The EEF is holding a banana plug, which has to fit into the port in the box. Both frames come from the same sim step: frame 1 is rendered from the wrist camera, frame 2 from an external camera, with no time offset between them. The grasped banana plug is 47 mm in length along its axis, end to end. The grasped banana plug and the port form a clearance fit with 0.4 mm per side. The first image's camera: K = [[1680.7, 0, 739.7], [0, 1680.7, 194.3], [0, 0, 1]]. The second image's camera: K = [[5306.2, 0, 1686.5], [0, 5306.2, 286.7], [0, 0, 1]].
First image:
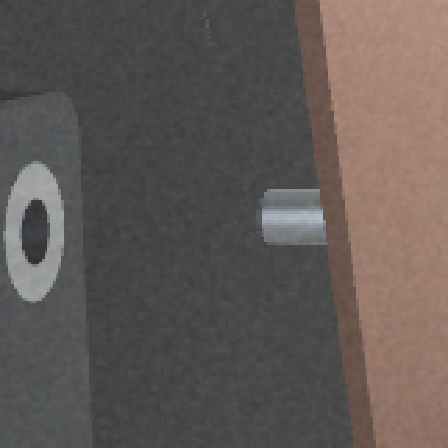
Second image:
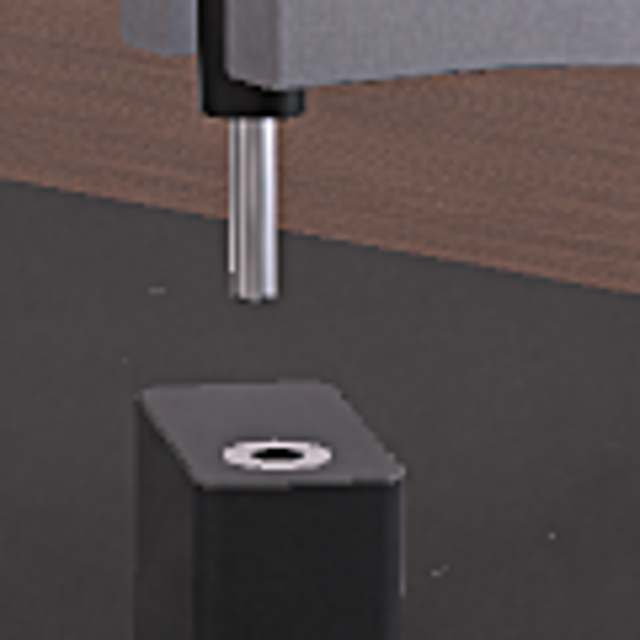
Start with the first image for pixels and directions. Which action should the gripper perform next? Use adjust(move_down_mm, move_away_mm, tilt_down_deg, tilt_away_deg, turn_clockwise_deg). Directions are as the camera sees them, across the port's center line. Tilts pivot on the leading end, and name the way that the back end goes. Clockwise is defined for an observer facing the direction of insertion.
adjust(1.4, -2.5, 0, -1, 0)
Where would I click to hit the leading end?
(261, 216)
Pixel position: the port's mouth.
(35, 232)
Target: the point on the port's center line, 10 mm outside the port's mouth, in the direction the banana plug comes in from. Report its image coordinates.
(174, 234)
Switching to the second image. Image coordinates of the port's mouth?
(277, 455)
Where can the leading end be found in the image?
(252, 298)
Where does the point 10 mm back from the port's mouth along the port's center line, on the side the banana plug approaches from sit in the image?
(279, 352)
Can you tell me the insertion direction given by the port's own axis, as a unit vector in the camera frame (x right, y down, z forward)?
[-0.07, 0.97, 0.22]
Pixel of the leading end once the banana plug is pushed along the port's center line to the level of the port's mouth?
(250, 459)
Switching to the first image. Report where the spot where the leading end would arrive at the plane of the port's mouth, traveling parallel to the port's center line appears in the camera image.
(50, 213)
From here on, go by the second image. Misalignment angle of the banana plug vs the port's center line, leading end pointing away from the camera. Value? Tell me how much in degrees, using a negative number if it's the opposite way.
1
